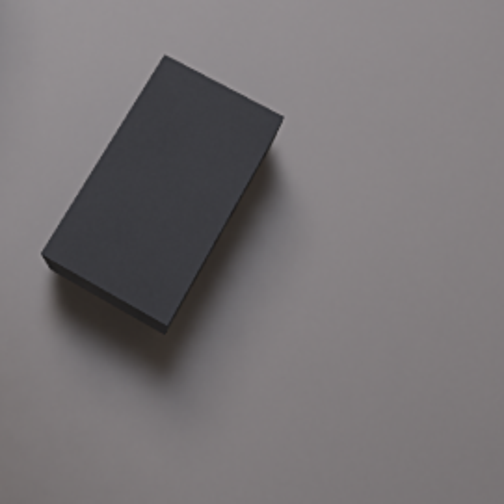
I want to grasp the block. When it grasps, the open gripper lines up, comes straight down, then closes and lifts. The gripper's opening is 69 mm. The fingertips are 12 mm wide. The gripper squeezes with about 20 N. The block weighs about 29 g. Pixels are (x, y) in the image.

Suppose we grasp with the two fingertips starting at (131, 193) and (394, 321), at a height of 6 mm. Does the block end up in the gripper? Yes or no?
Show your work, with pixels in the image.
Way in: a finger hits the block at (115, 198).
Answer: No
